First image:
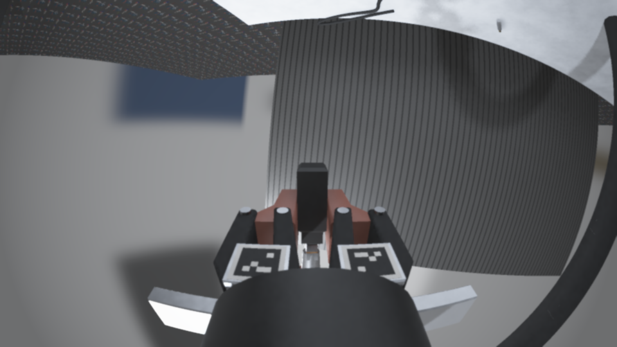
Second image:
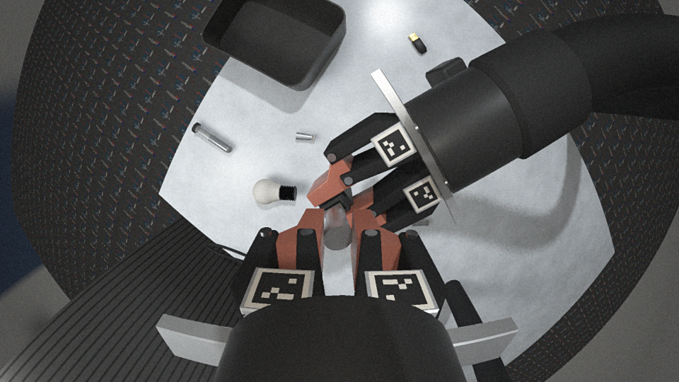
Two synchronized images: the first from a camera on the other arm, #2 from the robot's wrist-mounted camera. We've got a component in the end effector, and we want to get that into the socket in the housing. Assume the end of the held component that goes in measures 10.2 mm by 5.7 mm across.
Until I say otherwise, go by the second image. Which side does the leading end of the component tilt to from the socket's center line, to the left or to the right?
Left

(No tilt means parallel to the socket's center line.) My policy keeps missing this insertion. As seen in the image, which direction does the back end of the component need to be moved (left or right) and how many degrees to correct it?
Left, 3 degrees

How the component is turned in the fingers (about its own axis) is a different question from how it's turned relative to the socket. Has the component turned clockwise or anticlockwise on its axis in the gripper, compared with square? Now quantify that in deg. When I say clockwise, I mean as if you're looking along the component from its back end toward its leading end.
31° anticlockwise

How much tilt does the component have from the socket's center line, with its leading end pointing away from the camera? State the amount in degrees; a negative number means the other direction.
3

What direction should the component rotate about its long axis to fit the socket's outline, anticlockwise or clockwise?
Anticlockwise

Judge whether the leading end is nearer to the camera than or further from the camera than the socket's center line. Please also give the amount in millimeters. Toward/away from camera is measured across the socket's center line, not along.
0.2 mm nearer

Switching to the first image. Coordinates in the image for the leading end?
[311, 241]

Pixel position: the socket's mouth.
[311, 237]

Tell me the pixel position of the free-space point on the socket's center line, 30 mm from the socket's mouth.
[311, 282]

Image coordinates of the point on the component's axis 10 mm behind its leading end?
[311, 258]

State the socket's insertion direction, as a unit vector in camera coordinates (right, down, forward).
[0.00, -0.97, -0.23]

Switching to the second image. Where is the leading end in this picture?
[334, 210]

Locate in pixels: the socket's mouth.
[335, 209]

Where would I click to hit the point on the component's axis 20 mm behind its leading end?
[336, 226]

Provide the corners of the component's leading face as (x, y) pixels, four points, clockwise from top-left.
[324, 211], [339, 202], [344, 210], [329, 218]

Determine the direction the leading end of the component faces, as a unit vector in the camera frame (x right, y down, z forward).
[-0.07, -0.34, 0.94]

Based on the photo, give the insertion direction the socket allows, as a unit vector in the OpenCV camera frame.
[-0.01, -0.39, 0.92]

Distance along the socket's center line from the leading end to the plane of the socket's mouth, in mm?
2.3 mm

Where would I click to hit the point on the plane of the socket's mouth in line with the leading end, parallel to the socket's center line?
[334, 209]

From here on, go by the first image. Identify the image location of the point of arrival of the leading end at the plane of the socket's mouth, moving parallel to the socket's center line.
[311, 237]
